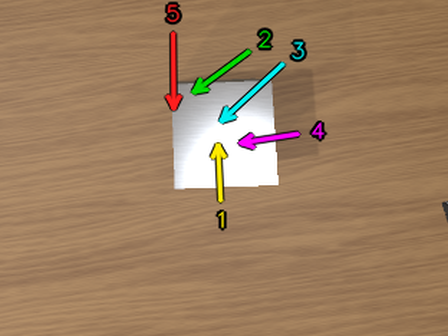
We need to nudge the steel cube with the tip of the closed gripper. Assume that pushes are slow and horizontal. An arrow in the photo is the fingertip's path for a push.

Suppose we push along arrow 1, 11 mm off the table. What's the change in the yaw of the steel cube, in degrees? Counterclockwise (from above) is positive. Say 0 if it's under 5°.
0
